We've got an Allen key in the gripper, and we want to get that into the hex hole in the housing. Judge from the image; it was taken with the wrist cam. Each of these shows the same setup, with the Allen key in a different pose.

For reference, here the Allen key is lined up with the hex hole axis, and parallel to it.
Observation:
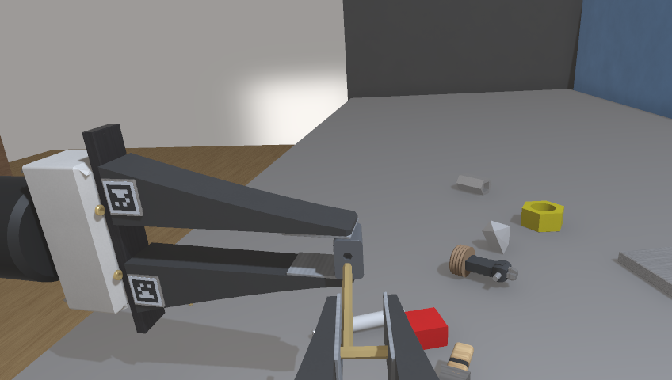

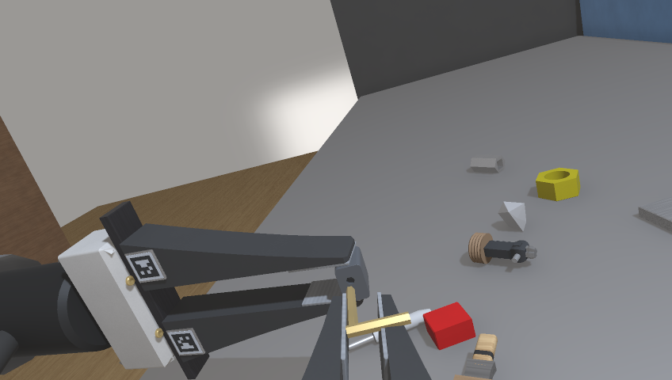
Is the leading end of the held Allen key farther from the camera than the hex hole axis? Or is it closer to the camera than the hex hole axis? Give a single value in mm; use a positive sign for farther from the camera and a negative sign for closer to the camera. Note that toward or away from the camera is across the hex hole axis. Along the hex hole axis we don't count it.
-7.2

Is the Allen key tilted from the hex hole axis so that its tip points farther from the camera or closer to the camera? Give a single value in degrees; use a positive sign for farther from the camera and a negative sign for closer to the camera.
+21
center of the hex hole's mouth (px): (350, 280)
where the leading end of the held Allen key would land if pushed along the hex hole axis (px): (350, 266)
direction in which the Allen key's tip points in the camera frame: [0.02, -0.01, 1.00]
